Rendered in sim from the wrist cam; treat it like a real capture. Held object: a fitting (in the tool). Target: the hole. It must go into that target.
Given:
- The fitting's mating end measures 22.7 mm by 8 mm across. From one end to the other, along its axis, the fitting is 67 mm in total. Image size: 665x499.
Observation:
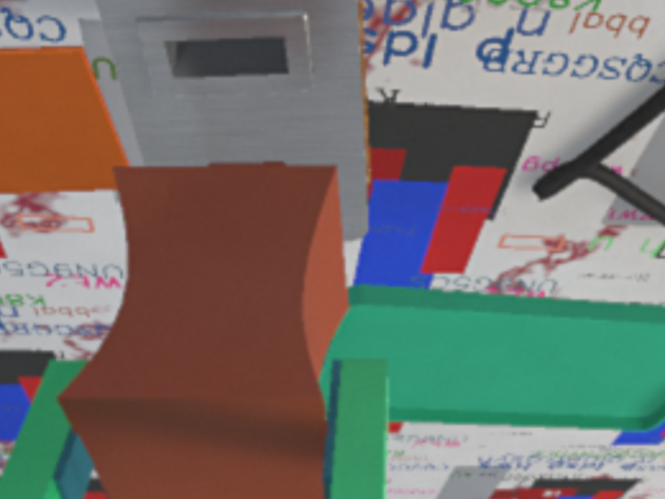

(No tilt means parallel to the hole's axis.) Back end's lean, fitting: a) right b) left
b
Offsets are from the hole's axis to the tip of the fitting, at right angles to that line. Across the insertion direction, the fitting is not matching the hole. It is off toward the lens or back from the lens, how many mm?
Back from the lens, 11 mm.
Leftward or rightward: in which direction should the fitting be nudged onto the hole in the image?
Leftward
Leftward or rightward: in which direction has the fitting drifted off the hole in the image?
Rightward
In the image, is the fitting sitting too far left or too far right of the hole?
Right
